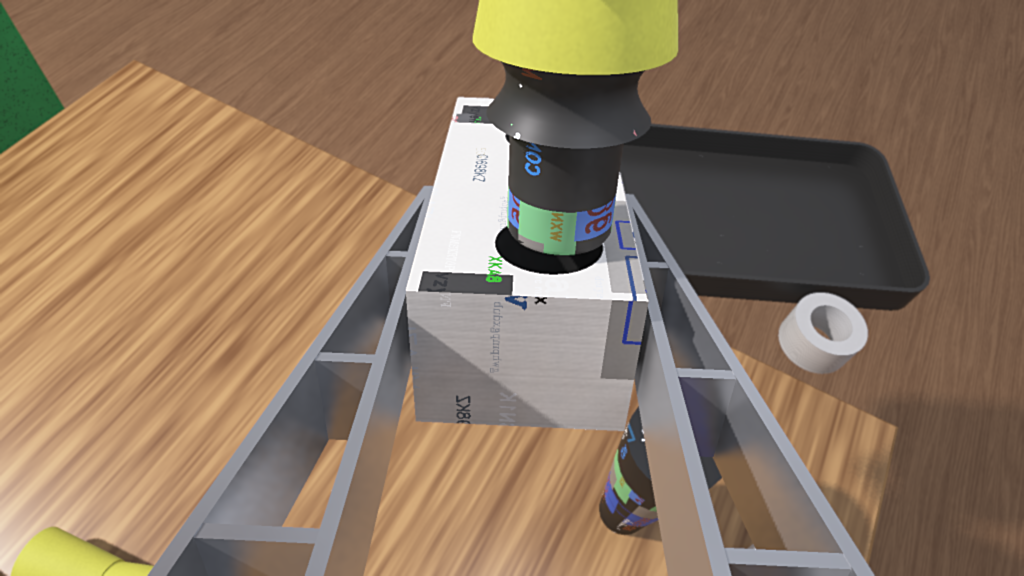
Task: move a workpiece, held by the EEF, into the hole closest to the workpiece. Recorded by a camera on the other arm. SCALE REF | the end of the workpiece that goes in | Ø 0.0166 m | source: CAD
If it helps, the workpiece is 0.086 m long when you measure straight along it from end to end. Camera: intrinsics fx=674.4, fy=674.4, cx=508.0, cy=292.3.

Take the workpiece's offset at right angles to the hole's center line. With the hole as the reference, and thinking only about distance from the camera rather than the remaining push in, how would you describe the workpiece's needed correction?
Closer to the camera

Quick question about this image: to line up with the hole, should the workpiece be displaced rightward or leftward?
It should be displaced leftward.
